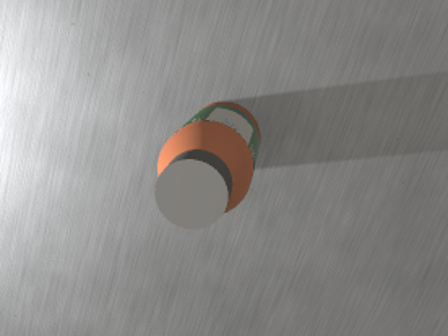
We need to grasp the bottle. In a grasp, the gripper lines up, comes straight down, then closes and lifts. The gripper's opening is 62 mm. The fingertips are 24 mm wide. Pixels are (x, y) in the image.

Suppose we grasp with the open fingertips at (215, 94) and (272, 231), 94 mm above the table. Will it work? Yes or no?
No
